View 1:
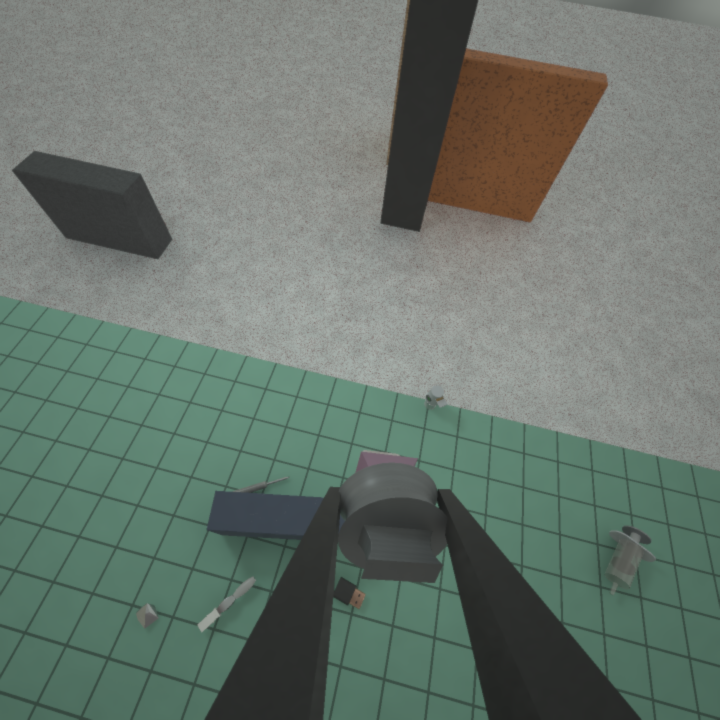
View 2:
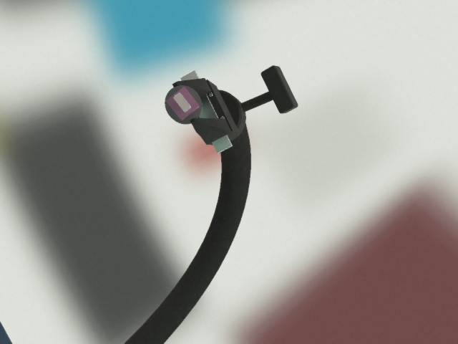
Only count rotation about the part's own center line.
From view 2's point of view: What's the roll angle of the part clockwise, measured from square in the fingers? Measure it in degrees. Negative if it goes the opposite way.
-12

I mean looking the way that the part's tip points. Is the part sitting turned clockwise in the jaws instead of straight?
Yes

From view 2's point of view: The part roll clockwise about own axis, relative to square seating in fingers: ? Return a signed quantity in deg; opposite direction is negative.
-12
